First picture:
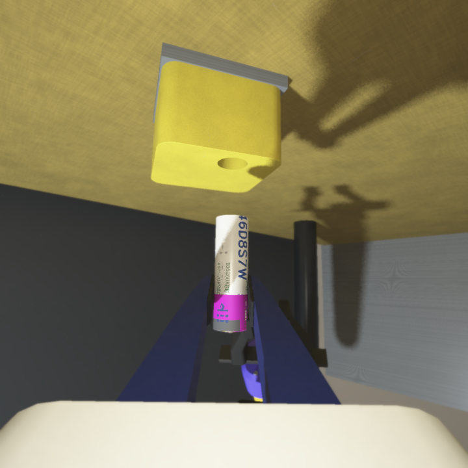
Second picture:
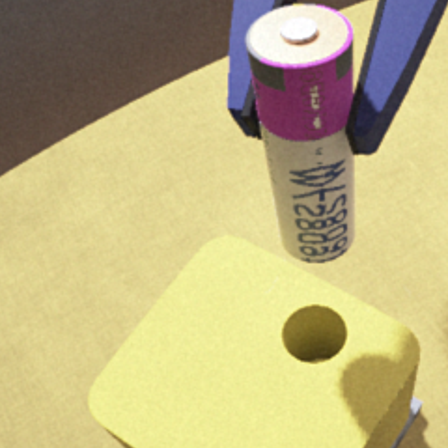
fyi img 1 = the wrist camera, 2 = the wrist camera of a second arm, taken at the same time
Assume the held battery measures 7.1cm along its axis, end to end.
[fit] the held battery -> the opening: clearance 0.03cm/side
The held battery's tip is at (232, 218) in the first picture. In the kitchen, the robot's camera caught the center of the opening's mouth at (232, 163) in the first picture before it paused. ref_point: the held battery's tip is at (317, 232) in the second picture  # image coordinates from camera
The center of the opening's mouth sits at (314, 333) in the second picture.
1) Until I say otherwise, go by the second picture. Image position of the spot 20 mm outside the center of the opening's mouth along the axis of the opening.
(310, 303)

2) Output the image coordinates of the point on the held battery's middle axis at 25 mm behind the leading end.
(312, 175)

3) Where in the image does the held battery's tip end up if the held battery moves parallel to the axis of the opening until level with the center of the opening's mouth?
(324, 306)

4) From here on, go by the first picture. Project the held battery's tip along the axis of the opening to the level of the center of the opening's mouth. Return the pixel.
(233, 157)

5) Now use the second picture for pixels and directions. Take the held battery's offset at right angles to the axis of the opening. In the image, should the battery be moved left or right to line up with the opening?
Left

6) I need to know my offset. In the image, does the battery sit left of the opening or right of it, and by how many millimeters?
Right of it, 4 mm

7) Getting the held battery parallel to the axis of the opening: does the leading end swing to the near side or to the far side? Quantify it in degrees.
0 degrees

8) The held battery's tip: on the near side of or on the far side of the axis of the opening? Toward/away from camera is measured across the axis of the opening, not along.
Far side

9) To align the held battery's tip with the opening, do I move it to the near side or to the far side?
Near side

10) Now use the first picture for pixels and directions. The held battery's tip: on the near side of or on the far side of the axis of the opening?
Near side

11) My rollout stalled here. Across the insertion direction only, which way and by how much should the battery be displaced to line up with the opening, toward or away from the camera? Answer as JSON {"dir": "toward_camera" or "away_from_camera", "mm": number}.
{"dir": "away_from_camera", "mm": 11}
